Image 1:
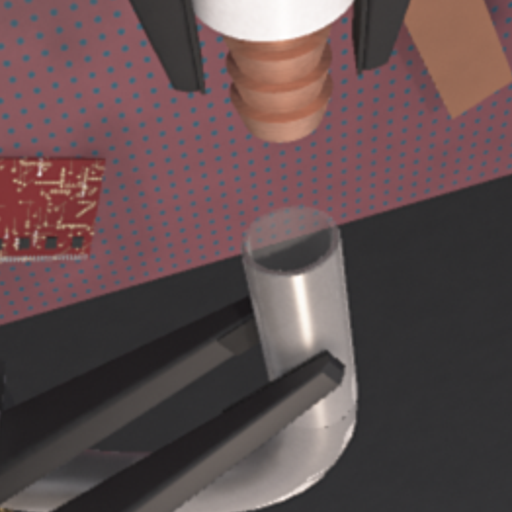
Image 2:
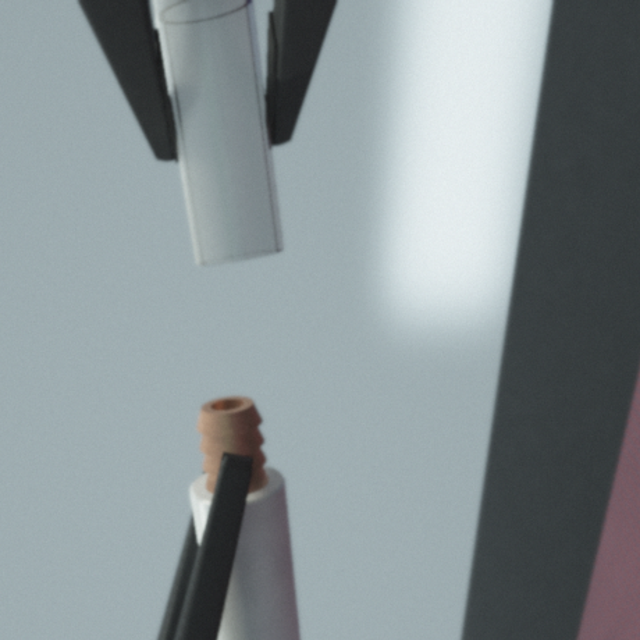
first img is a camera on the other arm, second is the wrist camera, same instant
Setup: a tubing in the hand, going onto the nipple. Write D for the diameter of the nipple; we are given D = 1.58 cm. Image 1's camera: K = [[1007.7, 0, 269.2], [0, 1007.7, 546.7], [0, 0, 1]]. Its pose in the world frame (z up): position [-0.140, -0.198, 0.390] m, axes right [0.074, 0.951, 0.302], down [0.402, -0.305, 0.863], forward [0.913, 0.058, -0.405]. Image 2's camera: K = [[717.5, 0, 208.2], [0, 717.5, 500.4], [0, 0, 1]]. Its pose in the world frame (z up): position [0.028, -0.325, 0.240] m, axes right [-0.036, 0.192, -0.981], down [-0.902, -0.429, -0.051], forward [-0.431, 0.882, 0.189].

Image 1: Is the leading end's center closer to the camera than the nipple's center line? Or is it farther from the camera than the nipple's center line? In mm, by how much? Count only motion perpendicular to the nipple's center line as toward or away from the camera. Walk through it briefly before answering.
Image 1: leading end at (289, 239), nipple at (283, 115)
Image 2: leading end at (240, 257), nipple at (227, 404)
Let g be the gap along the axis, d the offset away from image 1's camera, and s the offset to the right in image 1
s ≈ -0.5 mm
In image 1 it looks 21.4 mm out along the axis: 0.8 g - 0.61 d = 21.4
In image 2 it looks 6.9 mm across the axis (right is positive): 1.0 d - 0.04 s = 6.9
Solving: g = 32.0 mm, d = 6.9 mm
Answer: farther, 6.9 mm
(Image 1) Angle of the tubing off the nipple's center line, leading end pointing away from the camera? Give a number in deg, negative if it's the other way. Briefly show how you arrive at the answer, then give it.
Leading end at (289, 239)
30 mm back along its center line: (307, 348)
If it were straight, that would be at (298, 346)
The difference has a component of 3.2 px closer to the camera
At about 3.64 px/mm, that's 3.2 / 3.64 = 0.9 mm
Its rear end leans asin(0.9 / 30) = 2° that way, so its leading end points farther from the camera
Answer: 2
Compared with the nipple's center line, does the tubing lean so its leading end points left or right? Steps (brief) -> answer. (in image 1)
Leading end at (289, 239)
30 mm back along its center line: (307, 348)
If it were straight, that would be at (298, 346)
The difference has a component of 9.3 px right
At about 4.71 px/mm, that's 9.3 / 4.71 = 2.0 mm
Its rear end leans asin(2.0 / 30) = 4° that way, so its leading end points left
Answer: left
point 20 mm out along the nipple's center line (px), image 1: (290, 215)
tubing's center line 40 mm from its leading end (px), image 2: (209, 41)
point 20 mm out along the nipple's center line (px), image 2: (215, 318)
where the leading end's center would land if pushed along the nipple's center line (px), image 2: (256, 401)
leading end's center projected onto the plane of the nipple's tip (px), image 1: (277, 87)
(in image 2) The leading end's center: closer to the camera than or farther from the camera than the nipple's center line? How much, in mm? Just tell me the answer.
closer, 0.1 mm
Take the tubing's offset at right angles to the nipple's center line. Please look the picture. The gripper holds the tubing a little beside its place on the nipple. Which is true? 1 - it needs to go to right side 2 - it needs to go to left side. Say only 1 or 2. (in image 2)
2
